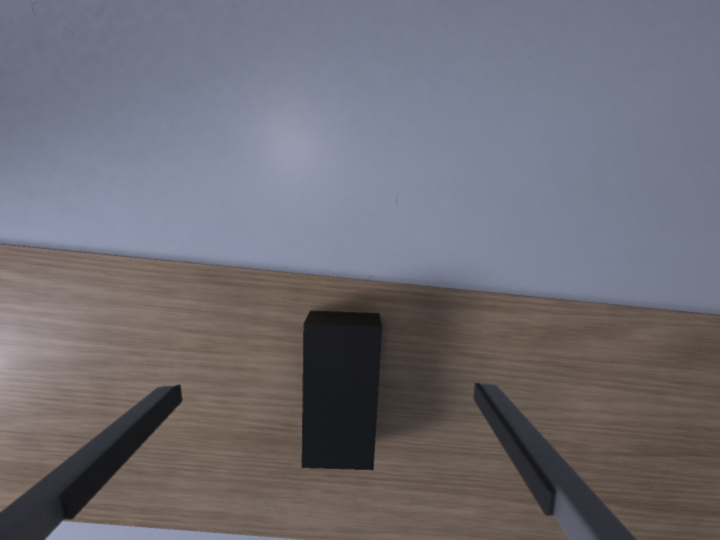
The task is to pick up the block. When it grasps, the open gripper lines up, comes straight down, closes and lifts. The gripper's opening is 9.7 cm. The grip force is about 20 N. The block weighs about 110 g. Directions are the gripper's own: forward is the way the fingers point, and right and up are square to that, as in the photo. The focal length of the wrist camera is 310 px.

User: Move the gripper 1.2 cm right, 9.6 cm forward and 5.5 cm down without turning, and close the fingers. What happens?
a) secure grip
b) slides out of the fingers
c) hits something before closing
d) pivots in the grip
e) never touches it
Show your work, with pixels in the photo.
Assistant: Open fingertips: [288, 384] and [433, 383]
Their height above the table: 1.3 cm
Way in: clear.
The fingers overlap it by 1.3 cm from their tips.
Width at the pads: 4.7 cm
Once gripped, the pads press on it head-on.
Weight: about 110 g
Center of mass: [341, 389], 0.4 cm horizontally from the middle of where it's gripped
The pads can hold that.
Answer: a
